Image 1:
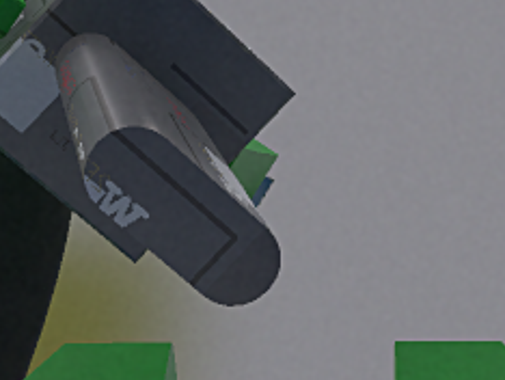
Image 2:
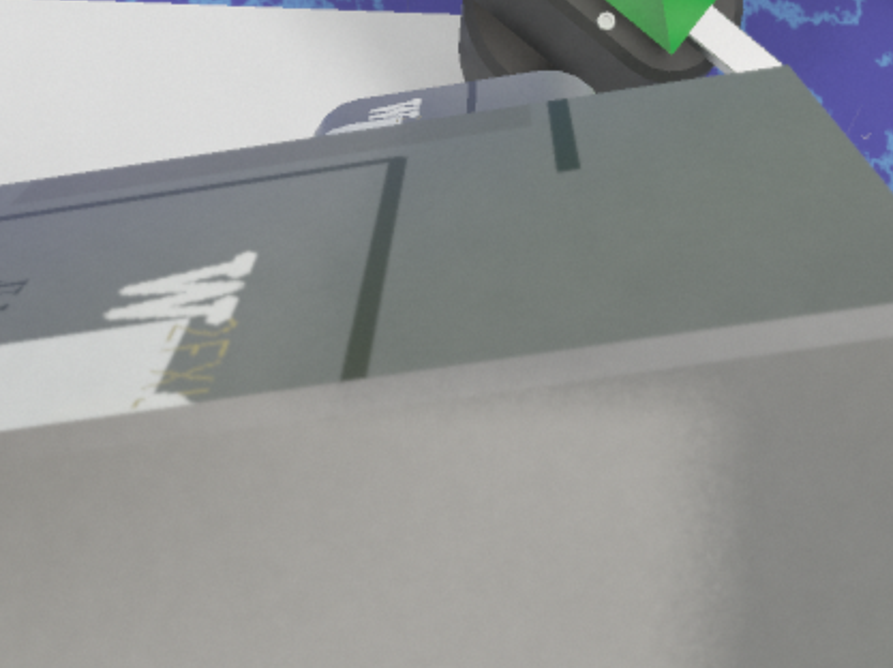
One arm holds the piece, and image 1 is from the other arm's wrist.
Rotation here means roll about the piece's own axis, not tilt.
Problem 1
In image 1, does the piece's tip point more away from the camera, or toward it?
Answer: toward
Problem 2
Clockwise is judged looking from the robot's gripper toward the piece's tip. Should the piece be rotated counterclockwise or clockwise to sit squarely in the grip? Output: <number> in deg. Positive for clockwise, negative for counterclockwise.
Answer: 9
